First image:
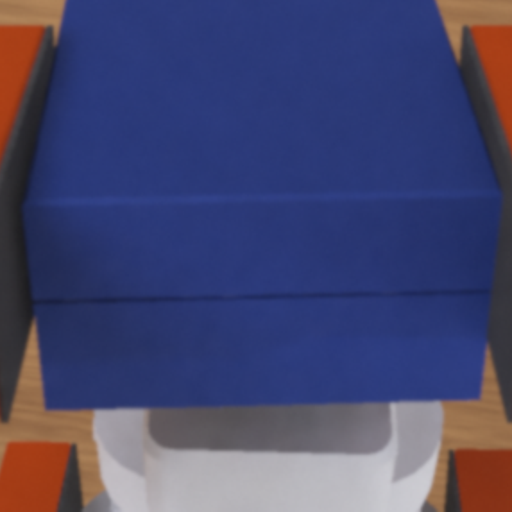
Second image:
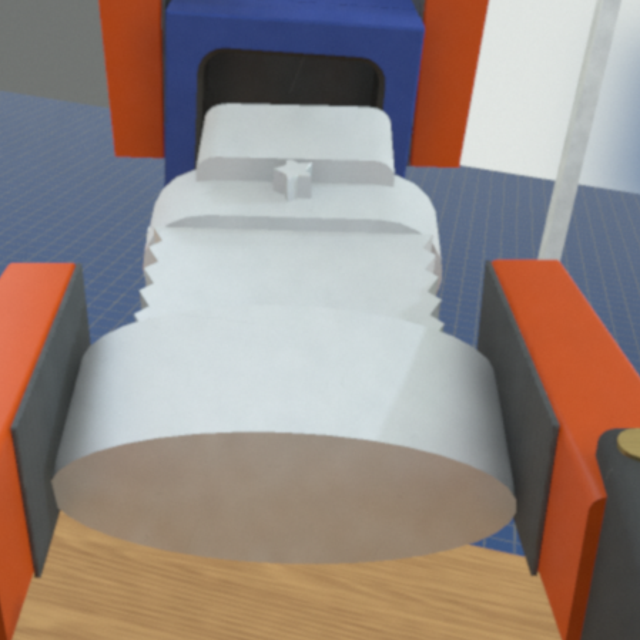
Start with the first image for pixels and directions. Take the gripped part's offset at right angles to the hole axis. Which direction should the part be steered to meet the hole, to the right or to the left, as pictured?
It should be steered to the left.

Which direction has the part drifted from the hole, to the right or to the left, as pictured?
It has drifted to the right.

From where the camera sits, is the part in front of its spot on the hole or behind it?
behind

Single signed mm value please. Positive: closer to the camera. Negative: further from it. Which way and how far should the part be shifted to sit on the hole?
1

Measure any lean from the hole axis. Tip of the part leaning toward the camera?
Yes
